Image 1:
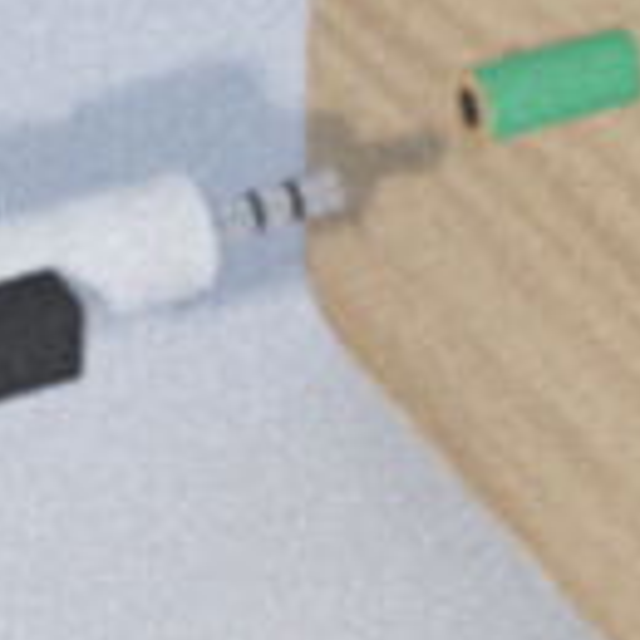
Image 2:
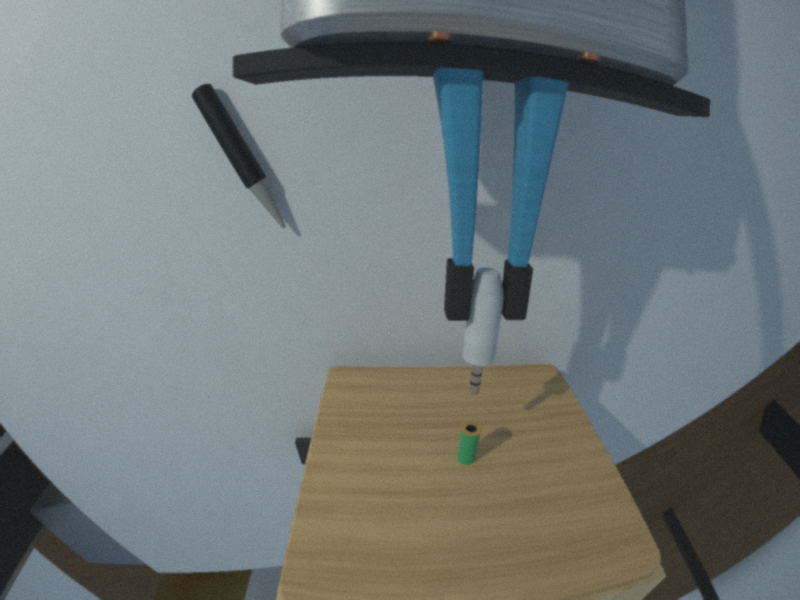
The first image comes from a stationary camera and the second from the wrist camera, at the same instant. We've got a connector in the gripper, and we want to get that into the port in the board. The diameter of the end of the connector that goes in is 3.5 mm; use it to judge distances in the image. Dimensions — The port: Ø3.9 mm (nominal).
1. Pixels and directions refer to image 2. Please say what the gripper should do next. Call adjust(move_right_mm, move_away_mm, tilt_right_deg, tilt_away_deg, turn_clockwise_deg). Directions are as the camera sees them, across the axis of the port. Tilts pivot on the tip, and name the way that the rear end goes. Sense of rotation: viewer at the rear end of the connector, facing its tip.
adjust(1.0, -4.2, 0, 0, 0)
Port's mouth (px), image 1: (469, 108)
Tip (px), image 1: (339, 187)
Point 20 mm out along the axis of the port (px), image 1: (254, 168)
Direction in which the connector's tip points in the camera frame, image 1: [0.90, -0.23, 0.38]
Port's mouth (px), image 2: (471, 428)
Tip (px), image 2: (473, 392)
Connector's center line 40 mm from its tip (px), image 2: (487, 277)
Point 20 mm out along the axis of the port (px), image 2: (478, 380)
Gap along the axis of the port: 12 mm
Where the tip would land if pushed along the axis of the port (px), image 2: (469, 420)
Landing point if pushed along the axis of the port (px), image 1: (467, 150)
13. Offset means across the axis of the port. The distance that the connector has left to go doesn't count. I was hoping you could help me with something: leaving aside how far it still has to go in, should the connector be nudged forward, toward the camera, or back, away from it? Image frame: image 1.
forward
